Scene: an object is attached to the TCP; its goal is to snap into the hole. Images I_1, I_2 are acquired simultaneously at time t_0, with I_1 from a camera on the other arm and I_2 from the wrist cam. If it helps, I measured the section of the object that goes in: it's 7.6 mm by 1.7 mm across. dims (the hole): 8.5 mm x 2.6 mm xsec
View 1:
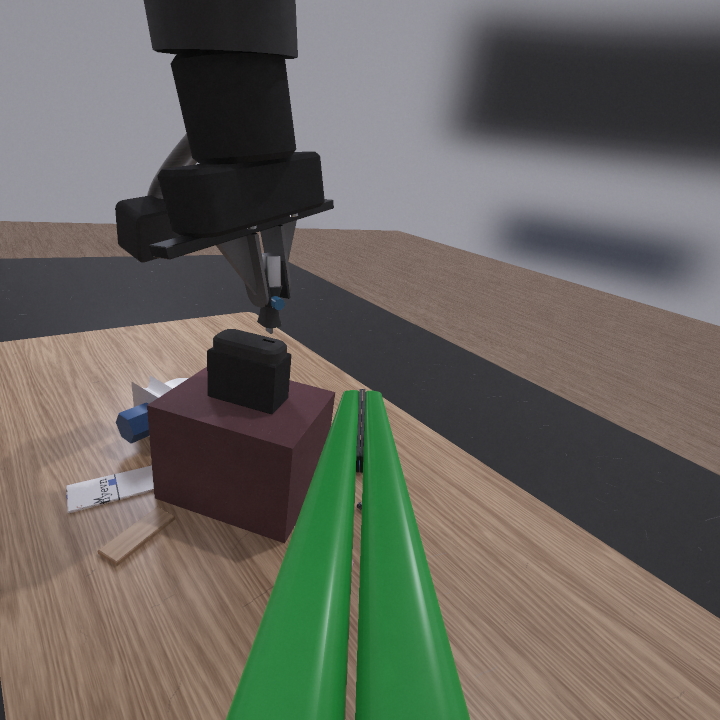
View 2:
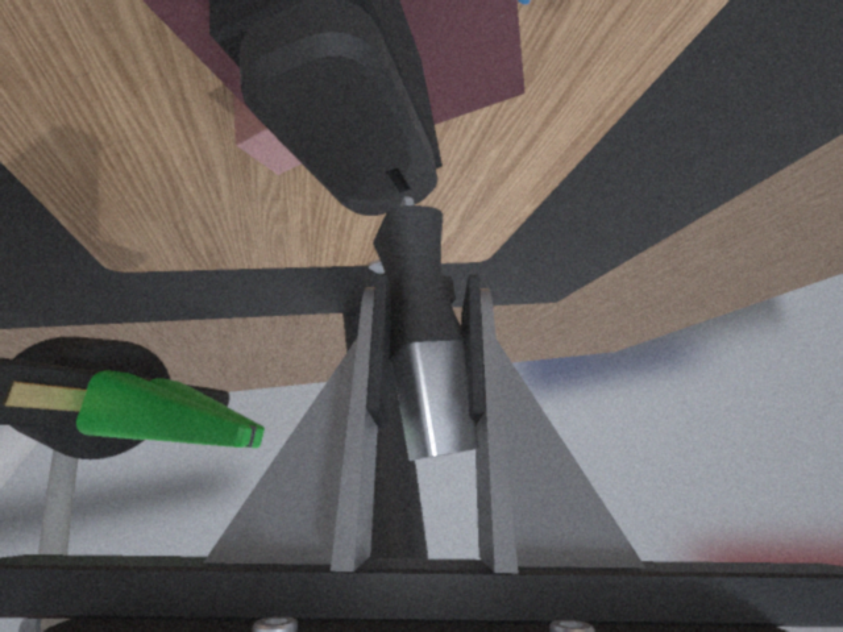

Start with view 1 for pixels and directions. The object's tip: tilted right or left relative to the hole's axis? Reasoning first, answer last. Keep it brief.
Tip at (269, 332)
30 mm back along its center line: (269, 286)
If it were straight, that would be at (271, 287)
The difference has a component of 1.9 px left
At about 1.65 px/mm, that's 1.9 / 1.65 = 1.2 mm
Its rear end leans asin(1.2 / 30) = 2° that way, so its tip points right
Answer: right
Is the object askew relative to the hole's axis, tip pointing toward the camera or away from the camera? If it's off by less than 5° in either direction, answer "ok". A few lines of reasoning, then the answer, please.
If it were straight, the object would be seen about 68° from end-on
It's seen about 70° from end-on
Its rear end leans 70 - 68 = 2° away from the camera, so its tip points toward the camera
Answer: ok
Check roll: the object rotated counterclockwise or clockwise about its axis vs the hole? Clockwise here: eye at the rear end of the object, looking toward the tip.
clockwise
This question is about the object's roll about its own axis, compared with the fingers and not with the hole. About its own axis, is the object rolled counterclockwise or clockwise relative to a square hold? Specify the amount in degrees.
clockwise, 20°
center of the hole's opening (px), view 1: (268, 340)
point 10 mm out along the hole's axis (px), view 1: (269, 326)
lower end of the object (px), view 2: (403, 206)
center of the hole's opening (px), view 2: (398, 181)
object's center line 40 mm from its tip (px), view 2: (433, 397)
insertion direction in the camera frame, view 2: [-0.16, -0.94, 0.29]
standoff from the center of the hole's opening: 6.2 mm
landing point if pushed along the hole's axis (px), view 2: (398, 181)
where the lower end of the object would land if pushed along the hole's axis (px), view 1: (268, 340)
